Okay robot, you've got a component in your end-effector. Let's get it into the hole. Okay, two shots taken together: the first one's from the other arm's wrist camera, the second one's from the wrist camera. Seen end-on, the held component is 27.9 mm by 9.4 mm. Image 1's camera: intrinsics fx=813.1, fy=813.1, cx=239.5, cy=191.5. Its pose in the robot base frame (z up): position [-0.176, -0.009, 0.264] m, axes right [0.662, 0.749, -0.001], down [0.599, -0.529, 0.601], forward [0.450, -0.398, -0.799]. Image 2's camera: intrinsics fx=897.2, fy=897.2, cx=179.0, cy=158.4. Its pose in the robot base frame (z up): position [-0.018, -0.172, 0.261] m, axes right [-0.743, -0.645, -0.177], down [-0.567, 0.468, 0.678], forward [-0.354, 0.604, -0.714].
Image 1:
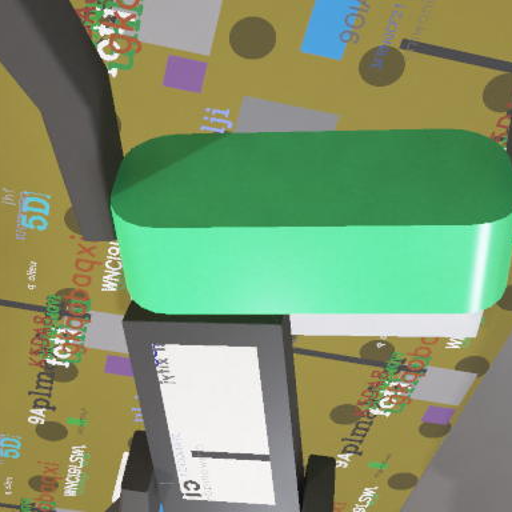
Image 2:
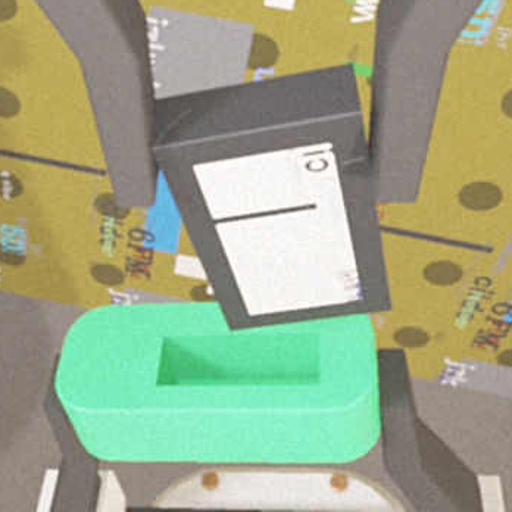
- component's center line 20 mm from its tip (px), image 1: x=218, y=391

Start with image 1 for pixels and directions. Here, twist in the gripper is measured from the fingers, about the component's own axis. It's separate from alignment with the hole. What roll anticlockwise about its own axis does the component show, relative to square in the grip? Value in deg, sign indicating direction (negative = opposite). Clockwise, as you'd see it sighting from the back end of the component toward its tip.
3
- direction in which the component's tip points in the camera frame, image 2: [0.25, 0.64, 0.73]
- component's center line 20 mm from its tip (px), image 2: x=288, y=231
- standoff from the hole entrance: 12 mm
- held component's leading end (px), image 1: x=205, y=305
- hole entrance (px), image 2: x=238, y=359

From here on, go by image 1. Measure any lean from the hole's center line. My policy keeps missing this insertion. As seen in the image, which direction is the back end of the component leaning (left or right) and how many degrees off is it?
Right, 2 degrees

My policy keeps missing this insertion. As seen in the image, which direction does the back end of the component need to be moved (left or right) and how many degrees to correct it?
Left, 2 degrees
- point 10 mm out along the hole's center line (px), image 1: x=282, y=313

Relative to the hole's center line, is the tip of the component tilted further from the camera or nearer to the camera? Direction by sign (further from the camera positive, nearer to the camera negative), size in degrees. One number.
7

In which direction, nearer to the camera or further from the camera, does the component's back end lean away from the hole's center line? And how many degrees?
nearer, 7 degrees

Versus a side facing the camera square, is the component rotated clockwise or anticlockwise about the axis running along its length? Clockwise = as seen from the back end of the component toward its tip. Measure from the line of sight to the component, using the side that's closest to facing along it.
anticlockwise

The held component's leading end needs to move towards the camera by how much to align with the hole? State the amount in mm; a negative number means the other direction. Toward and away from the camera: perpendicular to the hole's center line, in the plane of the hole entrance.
6

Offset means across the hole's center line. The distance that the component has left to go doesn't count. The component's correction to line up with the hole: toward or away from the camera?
Toward
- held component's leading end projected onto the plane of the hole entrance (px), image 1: x=198, y=253

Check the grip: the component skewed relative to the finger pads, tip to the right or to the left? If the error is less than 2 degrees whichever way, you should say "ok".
left
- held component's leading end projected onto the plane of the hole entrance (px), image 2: x=313, y=339
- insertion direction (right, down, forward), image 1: [-0.06, -0.80, -0.59]
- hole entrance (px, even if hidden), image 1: x=280, y=268
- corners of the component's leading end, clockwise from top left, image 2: x=227, y=286, x=384, y=264, x=392, y=311, x=229, y=332
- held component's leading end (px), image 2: x=307, y=298
